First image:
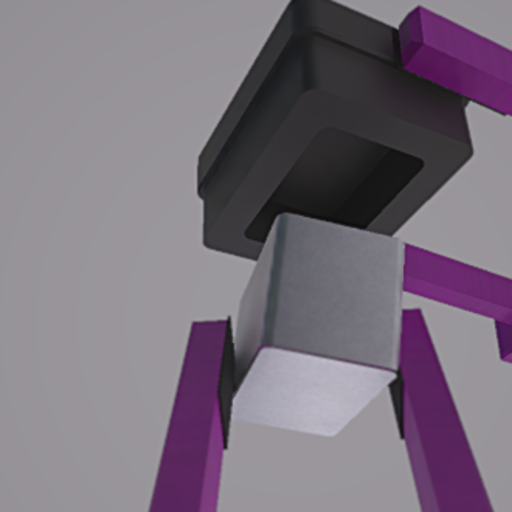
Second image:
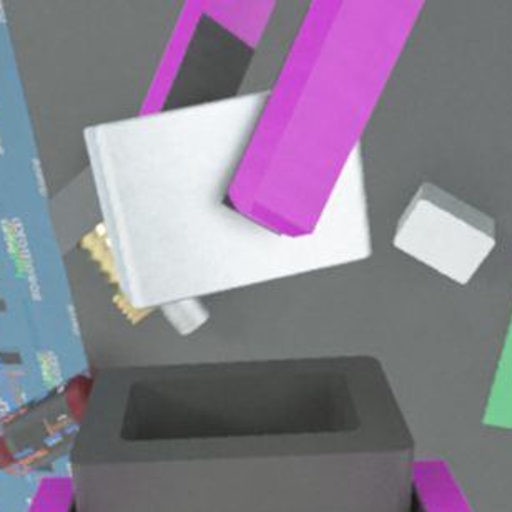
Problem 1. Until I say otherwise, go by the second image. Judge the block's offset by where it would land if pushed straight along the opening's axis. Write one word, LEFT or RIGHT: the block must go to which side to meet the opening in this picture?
LEFT
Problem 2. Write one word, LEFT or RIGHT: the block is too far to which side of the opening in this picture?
RIGHT
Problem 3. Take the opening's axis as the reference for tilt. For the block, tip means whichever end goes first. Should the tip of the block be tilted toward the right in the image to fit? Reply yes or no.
no
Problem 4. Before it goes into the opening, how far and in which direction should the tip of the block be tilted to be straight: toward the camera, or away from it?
5° away from the camera
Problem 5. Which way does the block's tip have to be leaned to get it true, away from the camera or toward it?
Away
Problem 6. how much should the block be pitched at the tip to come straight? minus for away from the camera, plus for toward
-5°
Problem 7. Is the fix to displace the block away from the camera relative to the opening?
No
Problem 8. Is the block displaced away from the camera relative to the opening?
Yes
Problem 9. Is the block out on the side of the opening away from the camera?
Yes
